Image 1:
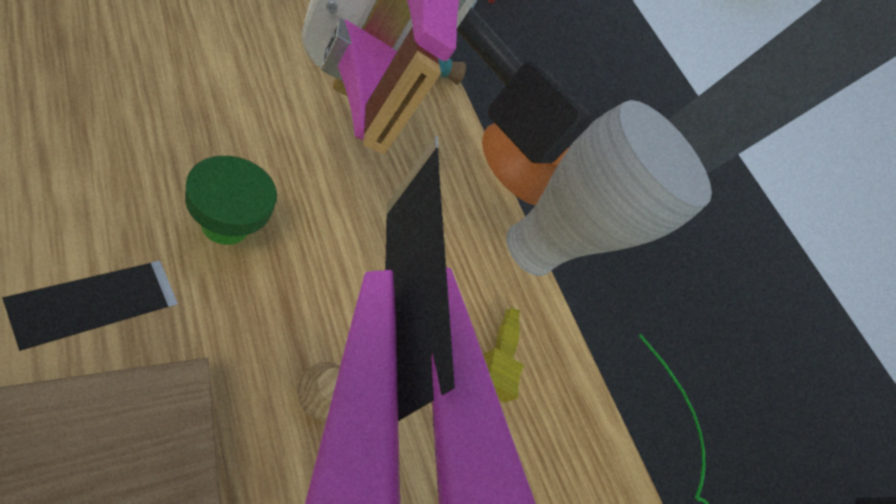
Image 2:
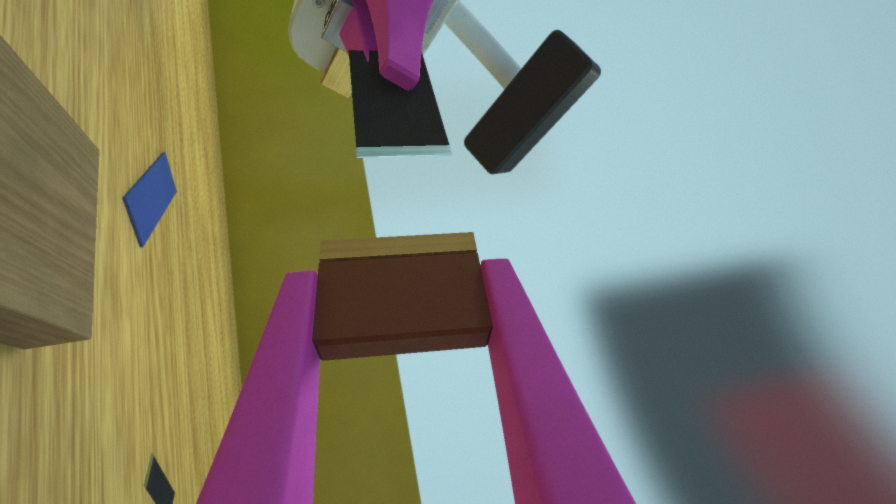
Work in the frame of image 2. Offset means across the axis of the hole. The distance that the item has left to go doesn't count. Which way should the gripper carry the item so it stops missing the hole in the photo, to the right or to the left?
It should carry it to the left.
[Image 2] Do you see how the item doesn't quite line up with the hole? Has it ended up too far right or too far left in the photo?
It's ended up too far right.
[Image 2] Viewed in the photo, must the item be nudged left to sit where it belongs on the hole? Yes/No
Yes
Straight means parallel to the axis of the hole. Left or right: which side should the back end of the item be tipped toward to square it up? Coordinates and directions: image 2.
Right
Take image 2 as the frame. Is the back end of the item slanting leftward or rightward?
It slants leftward.
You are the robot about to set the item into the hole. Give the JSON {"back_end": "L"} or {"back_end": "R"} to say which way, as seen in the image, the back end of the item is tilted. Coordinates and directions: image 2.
{"back_end": "L"}
